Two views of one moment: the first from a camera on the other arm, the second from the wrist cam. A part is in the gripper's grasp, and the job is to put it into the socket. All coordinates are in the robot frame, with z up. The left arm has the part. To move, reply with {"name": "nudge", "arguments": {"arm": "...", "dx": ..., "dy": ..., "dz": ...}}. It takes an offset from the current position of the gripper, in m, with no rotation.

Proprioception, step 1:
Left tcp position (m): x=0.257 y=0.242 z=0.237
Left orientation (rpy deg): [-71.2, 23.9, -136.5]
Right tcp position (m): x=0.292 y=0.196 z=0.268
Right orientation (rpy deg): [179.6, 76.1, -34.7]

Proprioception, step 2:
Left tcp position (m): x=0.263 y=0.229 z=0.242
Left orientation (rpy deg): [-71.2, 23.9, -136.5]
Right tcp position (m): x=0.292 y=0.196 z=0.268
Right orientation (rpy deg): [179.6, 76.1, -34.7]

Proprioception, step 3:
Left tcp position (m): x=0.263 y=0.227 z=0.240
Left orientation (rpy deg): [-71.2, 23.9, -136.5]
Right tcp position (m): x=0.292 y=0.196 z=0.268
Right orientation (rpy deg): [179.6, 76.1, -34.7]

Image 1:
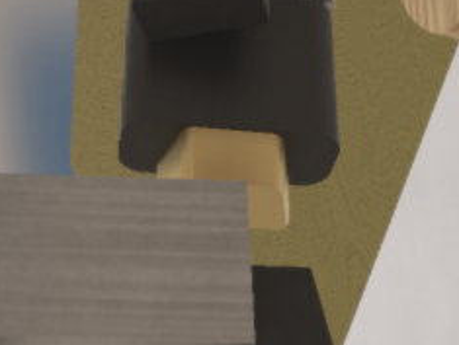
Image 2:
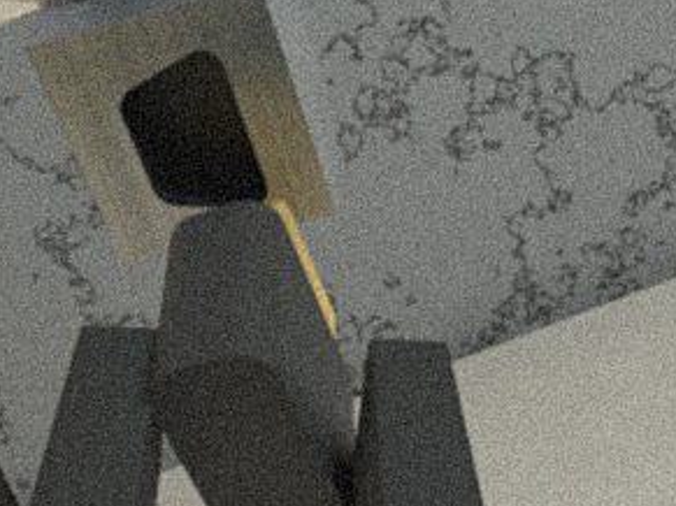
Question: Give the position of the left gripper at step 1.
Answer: x=0.257 y=0.242 z=0.237
